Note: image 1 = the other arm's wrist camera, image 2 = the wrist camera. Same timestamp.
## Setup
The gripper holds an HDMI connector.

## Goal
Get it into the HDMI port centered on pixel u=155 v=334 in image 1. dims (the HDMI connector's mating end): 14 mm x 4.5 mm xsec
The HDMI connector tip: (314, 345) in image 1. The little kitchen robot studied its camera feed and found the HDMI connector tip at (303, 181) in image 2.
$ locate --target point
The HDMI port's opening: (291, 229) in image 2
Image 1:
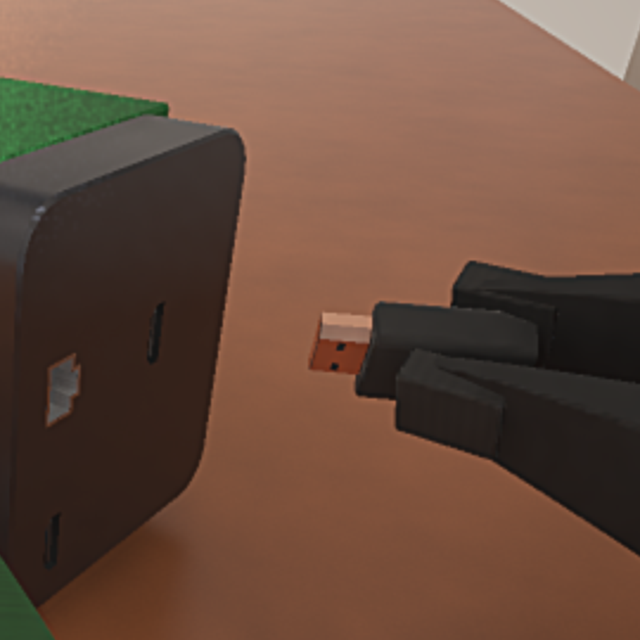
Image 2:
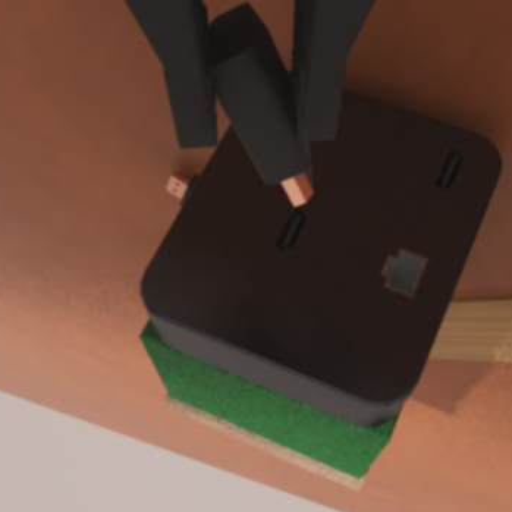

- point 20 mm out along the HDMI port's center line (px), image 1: (237, 361)
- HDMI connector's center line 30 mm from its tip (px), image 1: (489, 361)
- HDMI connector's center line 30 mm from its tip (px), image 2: (242, 60)
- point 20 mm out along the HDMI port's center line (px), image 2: (294, 184)
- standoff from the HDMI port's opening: 37.3 mm
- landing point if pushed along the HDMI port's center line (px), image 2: (296, 268)
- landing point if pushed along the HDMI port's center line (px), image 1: (144, 295)
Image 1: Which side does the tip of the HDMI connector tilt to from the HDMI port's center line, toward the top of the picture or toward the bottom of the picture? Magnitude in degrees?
down, 12 degrees
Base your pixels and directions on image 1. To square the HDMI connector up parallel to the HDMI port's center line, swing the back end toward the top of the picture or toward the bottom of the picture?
down
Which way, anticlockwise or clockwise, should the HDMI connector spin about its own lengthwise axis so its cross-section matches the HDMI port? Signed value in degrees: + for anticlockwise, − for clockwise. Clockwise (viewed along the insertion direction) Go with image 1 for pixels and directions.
-28
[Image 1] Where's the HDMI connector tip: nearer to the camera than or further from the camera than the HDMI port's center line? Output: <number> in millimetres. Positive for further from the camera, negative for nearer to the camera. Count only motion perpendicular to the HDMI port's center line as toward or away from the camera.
-10.5
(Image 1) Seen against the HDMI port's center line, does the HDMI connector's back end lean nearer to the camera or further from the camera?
further
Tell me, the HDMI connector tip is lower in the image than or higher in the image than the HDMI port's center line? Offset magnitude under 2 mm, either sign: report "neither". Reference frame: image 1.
higher
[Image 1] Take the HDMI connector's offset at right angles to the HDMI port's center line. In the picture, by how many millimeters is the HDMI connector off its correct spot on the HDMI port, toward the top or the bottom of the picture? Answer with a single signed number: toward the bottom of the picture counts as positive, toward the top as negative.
-7.4 mm
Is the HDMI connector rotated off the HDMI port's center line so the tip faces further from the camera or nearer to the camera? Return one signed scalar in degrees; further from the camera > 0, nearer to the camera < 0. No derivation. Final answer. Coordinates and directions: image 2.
-9
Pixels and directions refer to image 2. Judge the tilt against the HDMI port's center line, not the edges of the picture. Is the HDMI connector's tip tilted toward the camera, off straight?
Yes.
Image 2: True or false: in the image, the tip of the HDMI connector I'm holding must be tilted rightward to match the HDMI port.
False
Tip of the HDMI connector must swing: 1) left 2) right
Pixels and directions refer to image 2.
1
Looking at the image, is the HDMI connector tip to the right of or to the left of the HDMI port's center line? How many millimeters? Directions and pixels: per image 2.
right, 2.0 mm
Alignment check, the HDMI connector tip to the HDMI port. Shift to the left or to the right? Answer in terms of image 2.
left
